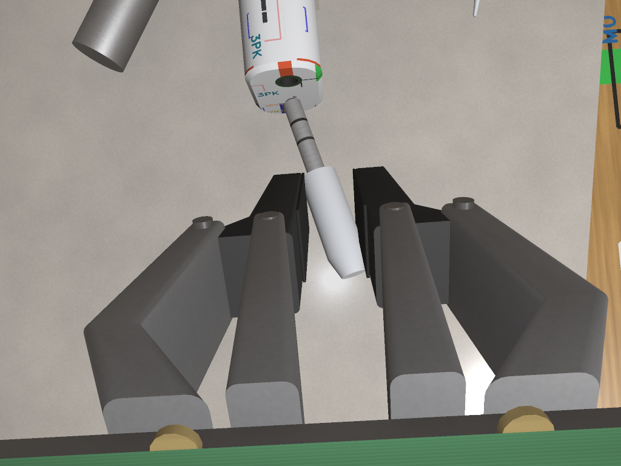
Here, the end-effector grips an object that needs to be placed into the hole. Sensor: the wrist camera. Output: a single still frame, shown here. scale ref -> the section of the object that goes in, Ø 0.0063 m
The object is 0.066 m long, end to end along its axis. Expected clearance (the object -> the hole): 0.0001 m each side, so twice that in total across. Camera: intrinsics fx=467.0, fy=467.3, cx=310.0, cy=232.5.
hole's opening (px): [288, 81]
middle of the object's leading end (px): [291, 101]
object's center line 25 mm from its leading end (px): [313, 162]
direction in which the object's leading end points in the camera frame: [-0.32, -0.91, 0.26]
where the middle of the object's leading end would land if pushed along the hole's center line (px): [289, 83]
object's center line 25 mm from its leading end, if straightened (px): [297, 170]

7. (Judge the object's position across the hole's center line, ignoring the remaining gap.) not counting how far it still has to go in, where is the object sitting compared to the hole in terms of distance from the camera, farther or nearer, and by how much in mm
farther, 1.7 mm

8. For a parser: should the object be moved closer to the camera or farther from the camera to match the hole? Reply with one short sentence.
It should be moved closer to the camera.

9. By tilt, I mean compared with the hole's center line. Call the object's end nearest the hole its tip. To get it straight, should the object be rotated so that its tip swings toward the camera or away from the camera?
Toward the camera

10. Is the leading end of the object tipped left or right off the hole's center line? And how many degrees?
left, 13°

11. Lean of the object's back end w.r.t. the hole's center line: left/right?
right

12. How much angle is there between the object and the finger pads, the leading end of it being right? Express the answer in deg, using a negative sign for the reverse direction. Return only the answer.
-15
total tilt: 16°
